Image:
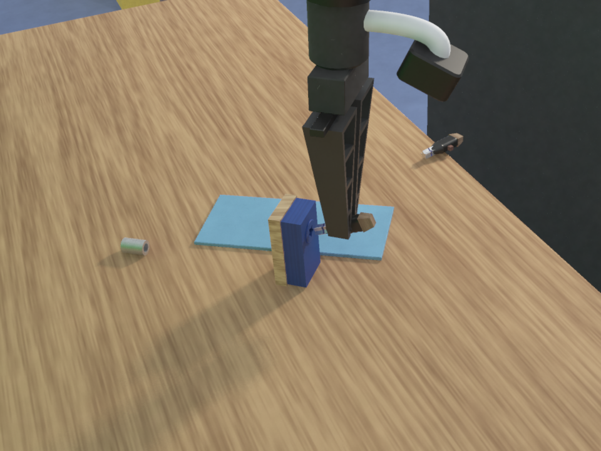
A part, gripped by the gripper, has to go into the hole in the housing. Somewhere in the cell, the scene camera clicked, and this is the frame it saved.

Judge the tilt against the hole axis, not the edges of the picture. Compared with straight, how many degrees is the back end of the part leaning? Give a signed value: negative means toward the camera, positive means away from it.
-12°
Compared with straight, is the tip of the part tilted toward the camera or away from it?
The tip is tilted 12° away from the camera.
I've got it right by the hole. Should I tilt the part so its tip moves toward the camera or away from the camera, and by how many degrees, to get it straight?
Tip toward the camera, 12°
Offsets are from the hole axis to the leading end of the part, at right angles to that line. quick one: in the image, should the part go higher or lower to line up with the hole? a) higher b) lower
b
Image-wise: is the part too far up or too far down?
Too far up
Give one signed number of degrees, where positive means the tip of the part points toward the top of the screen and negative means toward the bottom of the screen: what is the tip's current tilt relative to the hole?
-17
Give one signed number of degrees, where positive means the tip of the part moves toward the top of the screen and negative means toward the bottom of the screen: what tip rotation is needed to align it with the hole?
17
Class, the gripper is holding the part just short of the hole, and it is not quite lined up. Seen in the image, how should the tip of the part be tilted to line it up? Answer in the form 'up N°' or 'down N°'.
up 17°
